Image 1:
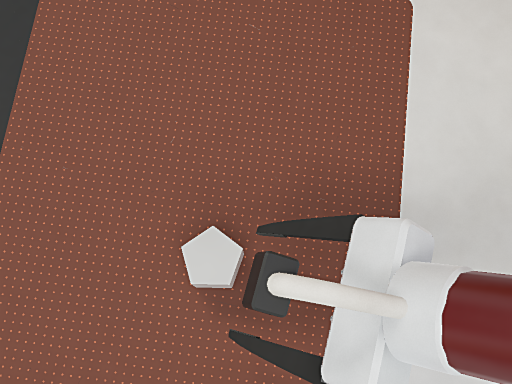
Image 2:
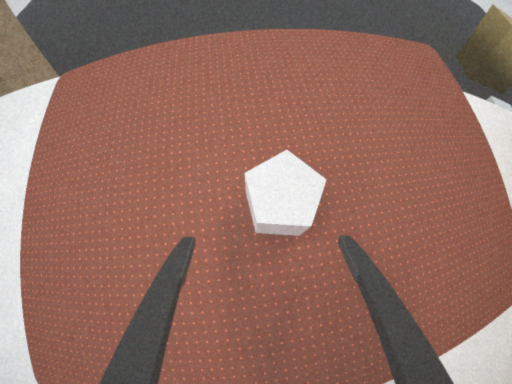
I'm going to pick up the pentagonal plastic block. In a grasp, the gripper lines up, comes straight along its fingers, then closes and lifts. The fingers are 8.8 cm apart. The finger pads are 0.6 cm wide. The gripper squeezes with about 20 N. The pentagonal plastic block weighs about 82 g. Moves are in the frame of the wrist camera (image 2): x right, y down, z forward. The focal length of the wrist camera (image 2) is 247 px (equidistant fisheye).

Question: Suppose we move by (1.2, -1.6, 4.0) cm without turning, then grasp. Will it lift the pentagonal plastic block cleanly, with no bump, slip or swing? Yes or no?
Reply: Yes

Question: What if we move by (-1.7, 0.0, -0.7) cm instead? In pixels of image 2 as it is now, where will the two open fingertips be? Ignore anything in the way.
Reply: (165, 241) and (315, 242)

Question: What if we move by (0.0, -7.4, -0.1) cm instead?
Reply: (196, 118) and (337, 120)

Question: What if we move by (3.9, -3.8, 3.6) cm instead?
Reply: (259, 180) and (369, 181)
